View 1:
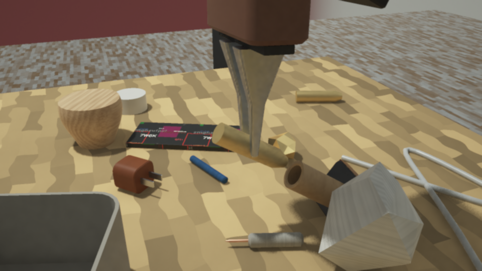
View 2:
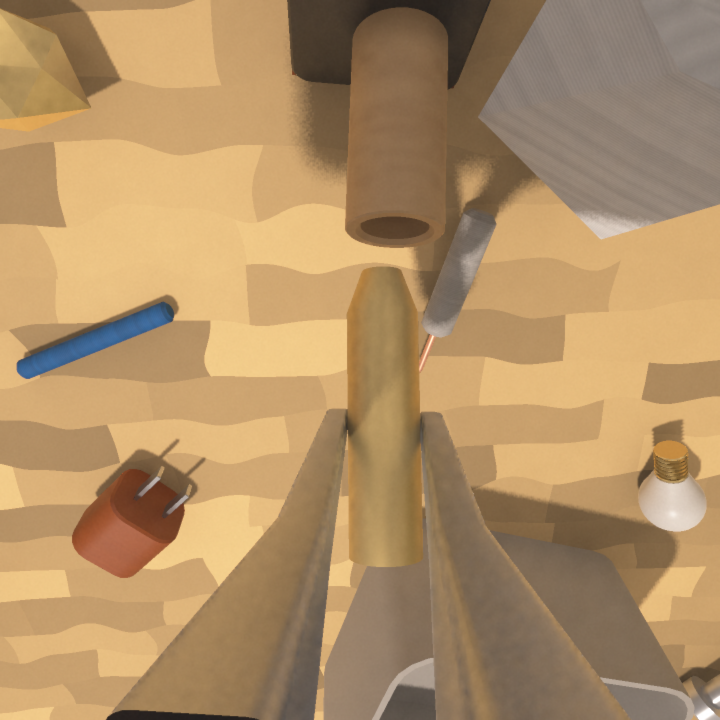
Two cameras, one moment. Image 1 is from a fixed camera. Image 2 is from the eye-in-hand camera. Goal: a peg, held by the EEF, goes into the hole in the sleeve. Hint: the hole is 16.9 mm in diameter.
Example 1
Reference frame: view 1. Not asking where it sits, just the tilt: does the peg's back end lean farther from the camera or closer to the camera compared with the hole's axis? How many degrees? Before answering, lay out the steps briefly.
If it were straight, the peg would be seen about 57° from end-on
It's seen about 55° from end-on
Its back end leans 57 - 55 = 2° closer to the camera, so its tip points farther from the camera
So: closer, 2°
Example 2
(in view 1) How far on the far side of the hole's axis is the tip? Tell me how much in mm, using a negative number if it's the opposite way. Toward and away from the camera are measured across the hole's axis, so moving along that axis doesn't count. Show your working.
View 1: tip at (284, 162), hole at (293, 174)
View 2: tip at (381, 271), hole at (394, 231)
Let g be the gap along the axis, d the offset away from view 1's camera, and s the offset downward in view 1
s ≈ -5.5 mm
In view 1 it looks 10.6 mm out along the axis: 0.82 g + 0.57 d + 0.01 s = 10.6
In view 2 it looks -2.8 mm across the axis (right is positive): -0.99 d + 0.17 s = -2.8
Solving: g = 11.7 mm, d = 1.9 mm
So: 1.9
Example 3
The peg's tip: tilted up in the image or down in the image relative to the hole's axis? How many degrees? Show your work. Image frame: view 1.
Tip at (284, 162)
50 mm back along its center line: (234, 140)
If it were straight, that would be at (234, 136)
The difference has a component of 3.0 px down in the image
At about 1.33 px/mm, that's 3.0 / 1.33 = 2.3 mm
Its back end leans asin(2.3 / 50) = 3° that way, so its tip points up in the image
So: up, 3°
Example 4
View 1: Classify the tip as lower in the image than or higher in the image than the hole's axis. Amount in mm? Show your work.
Tip at (284, 162), hole at (293, 174)
Gap along the axis ≈ 11.6 mm
Pushed straight in, it lands at (295, 167)
Its miss has a component of 6.8 px up in the image
Scale that way ≈ 1.23 px/mm
Offset = 6.8 / 1.23 = 5.5 mm
So: higher, 5.5 mm
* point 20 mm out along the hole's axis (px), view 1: (274, 165)
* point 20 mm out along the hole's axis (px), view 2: (392, 312)
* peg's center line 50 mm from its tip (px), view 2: (384, 490)
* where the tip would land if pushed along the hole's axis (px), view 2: (383, 223)
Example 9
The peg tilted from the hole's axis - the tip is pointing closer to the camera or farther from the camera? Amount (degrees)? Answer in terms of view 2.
closer, 2°
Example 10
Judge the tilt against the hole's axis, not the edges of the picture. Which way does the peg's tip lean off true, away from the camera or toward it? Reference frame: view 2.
Toward
